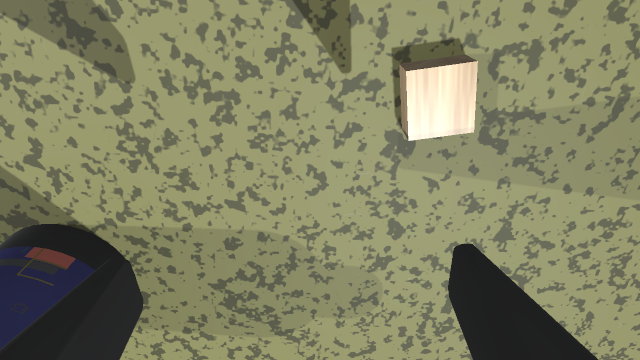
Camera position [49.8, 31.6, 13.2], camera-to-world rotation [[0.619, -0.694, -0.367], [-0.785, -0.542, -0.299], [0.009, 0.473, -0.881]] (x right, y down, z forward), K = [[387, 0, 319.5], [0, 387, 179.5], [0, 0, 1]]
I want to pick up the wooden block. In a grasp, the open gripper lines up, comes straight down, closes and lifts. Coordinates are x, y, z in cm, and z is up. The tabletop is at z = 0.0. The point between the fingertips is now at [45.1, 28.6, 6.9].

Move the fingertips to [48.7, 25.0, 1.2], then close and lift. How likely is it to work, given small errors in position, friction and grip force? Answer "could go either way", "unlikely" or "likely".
could go either way

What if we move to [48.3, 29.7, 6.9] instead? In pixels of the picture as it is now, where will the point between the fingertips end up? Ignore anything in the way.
[353, 131]

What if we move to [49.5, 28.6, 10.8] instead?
[597, 268]
